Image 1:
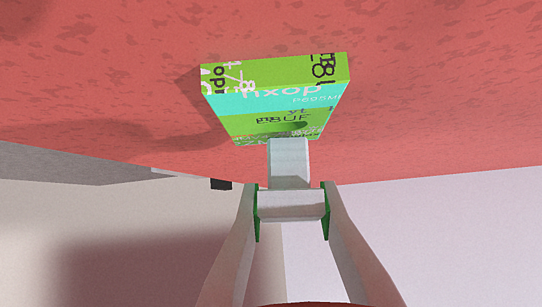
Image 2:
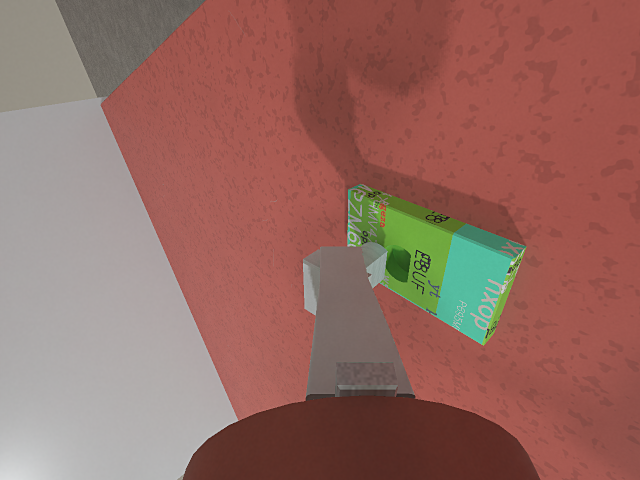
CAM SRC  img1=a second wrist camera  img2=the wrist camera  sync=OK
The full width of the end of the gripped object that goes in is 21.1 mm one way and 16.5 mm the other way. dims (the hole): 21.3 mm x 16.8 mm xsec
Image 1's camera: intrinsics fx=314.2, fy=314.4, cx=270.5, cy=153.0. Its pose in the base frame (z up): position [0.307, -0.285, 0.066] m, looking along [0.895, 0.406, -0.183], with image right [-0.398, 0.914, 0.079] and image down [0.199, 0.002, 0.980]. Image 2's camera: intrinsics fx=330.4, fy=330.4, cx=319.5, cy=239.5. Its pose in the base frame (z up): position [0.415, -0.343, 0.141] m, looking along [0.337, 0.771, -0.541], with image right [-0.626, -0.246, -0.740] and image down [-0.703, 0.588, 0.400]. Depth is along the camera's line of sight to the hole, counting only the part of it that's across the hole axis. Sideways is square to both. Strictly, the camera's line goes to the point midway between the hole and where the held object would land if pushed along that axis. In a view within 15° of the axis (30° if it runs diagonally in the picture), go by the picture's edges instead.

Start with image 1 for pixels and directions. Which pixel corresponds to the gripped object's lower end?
[287, 140]
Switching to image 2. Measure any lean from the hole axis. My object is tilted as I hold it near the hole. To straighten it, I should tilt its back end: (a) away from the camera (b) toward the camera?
a
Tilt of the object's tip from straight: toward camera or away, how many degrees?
Away, 6°
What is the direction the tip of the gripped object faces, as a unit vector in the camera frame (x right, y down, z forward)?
[0.66, -0.40, 0.64]
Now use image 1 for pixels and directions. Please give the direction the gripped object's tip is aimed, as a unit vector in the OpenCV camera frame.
[-0.02, -0.95, 0.30]
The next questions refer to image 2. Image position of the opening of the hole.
[399, 264]
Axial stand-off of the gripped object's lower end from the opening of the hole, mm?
5.0 mm
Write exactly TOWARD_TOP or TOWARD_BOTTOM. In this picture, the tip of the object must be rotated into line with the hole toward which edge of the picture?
TOWARD_BOTTOM
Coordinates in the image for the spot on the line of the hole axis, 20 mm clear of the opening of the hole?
[373, 282]
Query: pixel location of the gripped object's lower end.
[376, 260]
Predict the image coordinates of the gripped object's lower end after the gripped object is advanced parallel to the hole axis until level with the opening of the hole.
[382, 256]
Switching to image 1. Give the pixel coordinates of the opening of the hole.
[285, 125]
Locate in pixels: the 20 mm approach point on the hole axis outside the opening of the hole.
[289, 166]
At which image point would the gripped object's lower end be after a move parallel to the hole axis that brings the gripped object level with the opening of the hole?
[286, 131]
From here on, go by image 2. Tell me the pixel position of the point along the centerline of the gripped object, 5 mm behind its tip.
[370, 264]
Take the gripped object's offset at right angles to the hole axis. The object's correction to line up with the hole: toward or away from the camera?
Toward
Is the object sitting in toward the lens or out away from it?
out
